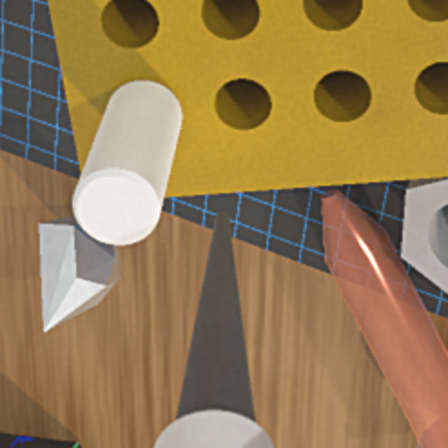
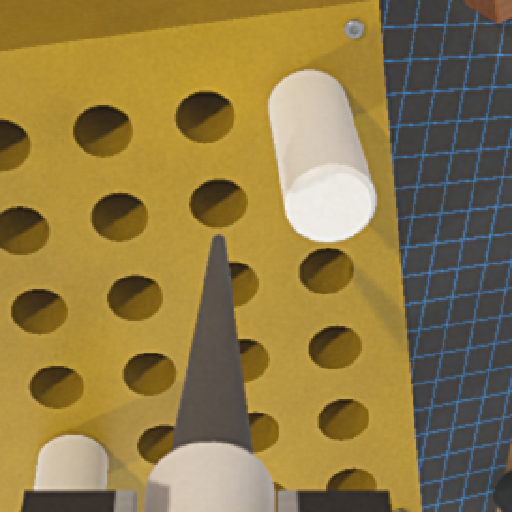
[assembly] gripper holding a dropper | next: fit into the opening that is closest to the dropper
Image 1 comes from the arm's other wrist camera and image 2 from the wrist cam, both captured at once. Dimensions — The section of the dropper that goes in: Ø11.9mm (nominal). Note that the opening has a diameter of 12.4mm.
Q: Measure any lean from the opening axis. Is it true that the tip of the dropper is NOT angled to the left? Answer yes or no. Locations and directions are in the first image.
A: no

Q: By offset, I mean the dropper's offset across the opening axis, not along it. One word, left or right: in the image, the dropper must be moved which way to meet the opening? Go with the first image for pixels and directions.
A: right
